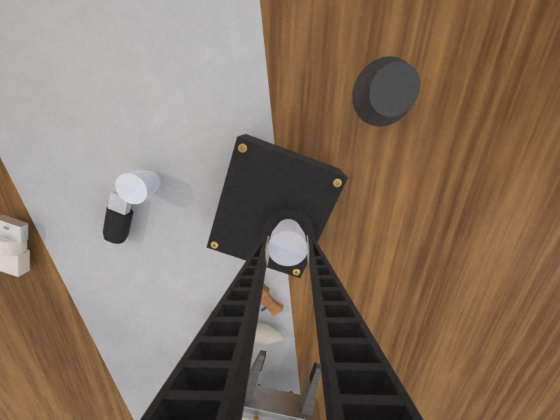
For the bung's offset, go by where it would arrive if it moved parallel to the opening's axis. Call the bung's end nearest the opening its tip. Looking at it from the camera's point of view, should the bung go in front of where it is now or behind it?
behind
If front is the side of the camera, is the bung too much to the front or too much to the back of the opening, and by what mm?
Too much to the front, 4.5 mm.
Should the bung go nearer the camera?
No
